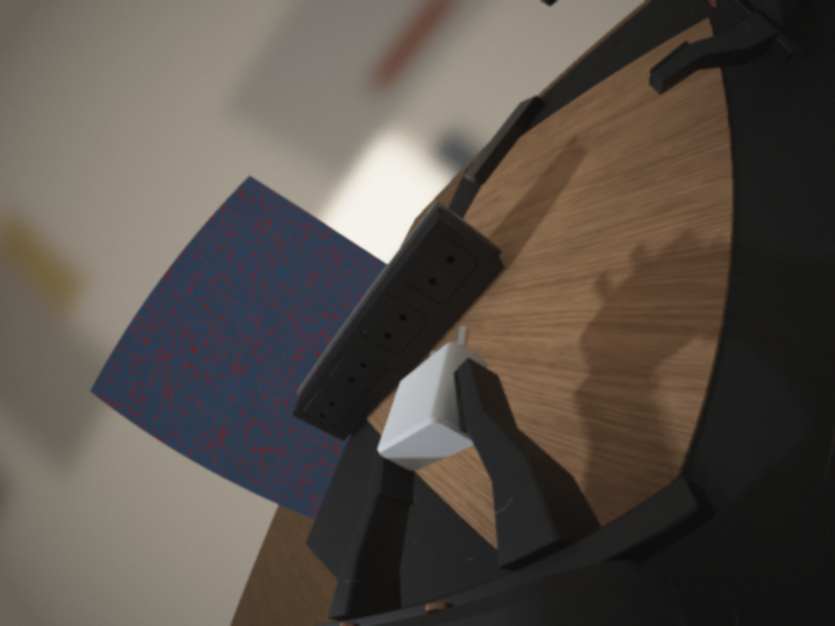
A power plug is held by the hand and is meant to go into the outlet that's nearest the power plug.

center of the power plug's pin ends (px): (449, 342)
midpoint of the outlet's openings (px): (441, 270)
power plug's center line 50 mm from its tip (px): (423, 449)
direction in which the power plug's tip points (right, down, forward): [0.21, -0.61, 0.76]
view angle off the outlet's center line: 24 deg
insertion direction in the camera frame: [0.01, -0.50, 0.87]
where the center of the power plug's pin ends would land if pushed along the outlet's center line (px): (440, 257)
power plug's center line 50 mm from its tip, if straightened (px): (458, 438)
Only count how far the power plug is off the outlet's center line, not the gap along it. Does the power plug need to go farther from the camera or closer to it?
Farther from the camera, by 9 mm.
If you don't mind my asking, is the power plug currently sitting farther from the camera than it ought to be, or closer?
closer
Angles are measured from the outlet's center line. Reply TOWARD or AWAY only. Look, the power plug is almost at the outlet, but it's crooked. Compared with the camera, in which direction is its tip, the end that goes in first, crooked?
TOWARD
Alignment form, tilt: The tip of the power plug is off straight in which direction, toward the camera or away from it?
The tip is off straight by 7° toward the camera.
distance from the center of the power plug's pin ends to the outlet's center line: 9 mm
